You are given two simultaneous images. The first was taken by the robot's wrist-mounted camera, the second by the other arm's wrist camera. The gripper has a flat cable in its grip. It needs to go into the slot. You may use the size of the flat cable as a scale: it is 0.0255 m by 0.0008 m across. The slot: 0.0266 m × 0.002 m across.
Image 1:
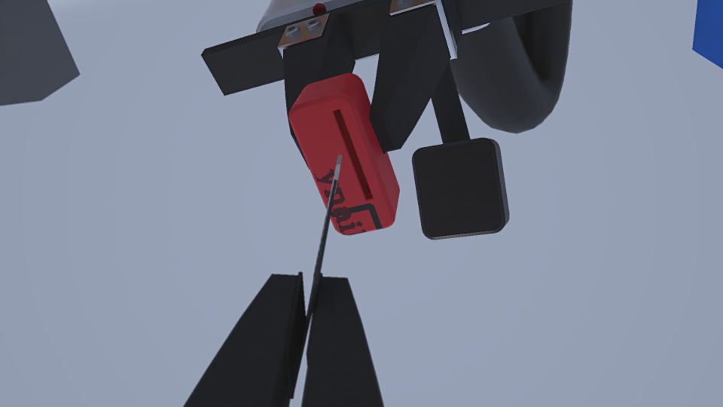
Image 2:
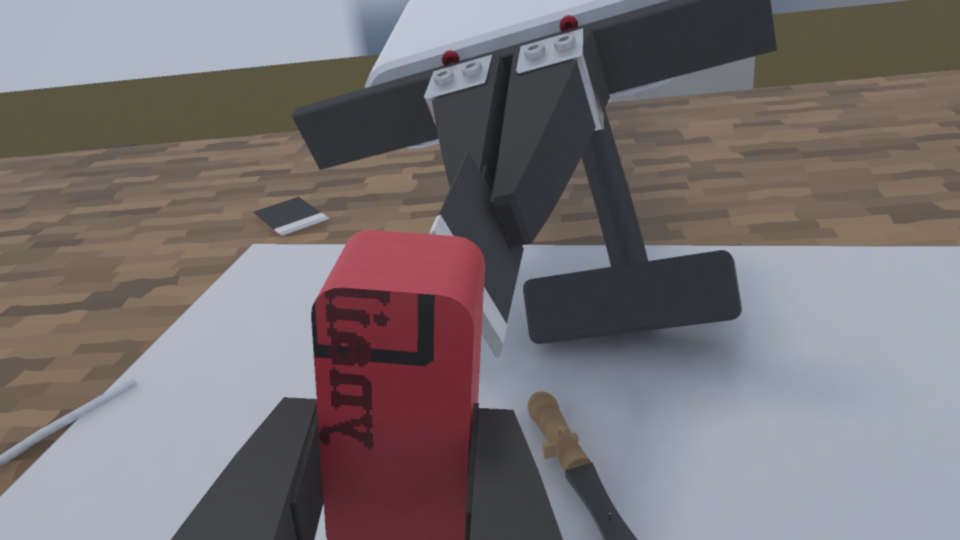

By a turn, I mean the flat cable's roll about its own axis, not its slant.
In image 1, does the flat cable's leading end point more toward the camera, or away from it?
Away
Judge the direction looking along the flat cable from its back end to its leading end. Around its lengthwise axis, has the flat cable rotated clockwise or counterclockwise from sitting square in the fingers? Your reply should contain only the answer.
Clockwise
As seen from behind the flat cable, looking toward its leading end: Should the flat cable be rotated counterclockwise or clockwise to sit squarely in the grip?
Counterclockwise
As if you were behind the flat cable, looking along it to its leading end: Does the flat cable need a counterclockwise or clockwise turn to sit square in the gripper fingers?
Counterclockwise
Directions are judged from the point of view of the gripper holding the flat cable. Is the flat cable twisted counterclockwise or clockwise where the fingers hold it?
Clockwise
